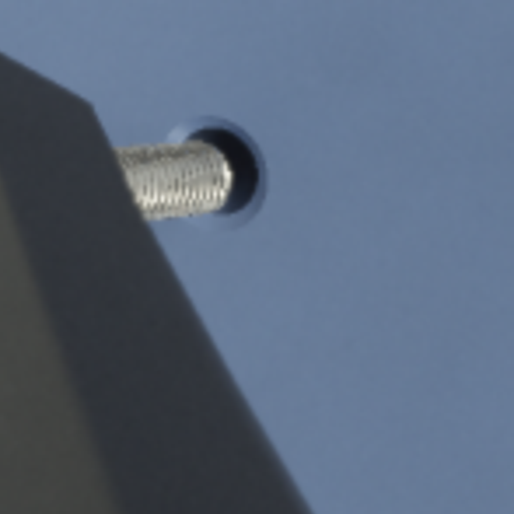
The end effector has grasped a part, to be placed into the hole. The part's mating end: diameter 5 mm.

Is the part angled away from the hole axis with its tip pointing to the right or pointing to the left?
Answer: right
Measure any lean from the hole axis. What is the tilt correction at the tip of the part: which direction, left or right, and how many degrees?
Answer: Left, 13°
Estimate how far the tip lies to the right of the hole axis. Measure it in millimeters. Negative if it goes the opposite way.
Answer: 0.6
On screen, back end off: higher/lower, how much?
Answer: Higher, 8°
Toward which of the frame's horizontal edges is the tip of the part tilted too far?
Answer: Toward the bottom edge
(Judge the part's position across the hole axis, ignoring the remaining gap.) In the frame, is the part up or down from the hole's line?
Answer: It's up from the line in the frame.
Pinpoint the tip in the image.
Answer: (202, 177)
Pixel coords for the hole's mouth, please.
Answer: (212, 173)
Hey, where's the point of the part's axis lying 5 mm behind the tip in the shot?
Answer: (165, 180)
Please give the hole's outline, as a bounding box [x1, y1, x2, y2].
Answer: [171, 129, 254, 218]
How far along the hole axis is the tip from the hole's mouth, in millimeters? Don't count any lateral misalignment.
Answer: 4.2 mm
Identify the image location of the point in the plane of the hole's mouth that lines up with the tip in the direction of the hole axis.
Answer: (219, 165)
